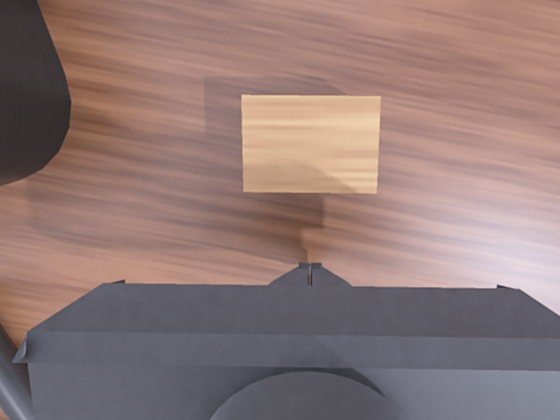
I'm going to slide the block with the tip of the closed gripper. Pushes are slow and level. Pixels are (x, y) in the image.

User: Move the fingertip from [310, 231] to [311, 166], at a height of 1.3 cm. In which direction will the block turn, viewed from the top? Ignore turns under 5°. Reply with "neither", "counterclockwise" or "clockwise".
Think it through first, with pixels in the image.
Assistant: In the image, it goes mostly up.
The center of mass is at [310, 145].
The push's line passes through the center of mass.
Pushing up, through the center of mass, slides it with almost no turn.
Answer: neither
